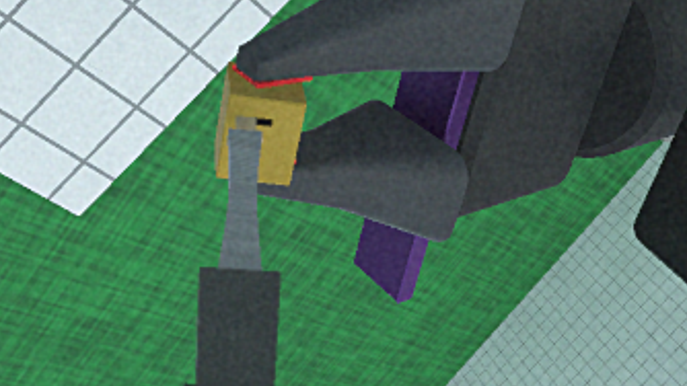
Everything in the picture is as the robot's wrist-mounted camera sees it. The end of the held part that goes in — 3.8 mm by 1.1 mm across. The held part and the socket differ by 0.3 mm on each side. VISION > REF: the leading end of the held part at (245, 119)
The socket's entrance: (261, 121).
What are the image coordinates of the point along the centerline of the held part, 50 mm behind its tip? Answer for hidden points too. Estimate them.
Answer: (239, 275)

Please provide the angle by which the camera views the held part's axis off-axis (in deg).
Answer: 26°

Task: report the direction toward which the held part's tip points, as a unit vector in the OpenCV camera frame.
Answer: [-0.01, -0.41, 0.91]

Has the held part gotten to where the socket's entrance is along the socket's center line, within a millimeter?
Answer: yes

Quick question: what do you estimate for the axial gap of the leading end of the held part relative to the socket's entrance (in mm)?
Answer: 0.3 mm

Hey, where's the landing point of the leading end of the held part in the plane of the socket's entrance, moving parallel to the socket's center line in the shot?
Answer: (245, 118)

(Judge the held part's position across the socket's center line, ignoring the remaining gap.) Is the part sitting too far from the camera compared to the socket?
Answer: No

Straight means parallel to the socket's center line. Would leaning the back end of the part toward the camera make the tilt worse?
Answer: Yes

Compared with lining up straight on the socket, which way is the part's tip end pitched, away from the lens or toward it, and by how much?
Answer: Away from the lens, 2°

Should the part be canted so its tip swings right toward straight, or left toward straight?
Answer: Left

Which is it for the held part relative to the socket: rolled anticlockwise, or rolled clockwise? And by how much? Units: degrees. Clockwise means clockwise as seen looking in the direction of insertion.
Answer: Can't tell exactly from this view: somewhere between 1° anticlockwise and 29° anticlockwise. A closer look or another angle would help.

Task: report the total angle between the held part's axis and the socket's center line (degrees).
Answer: 4°
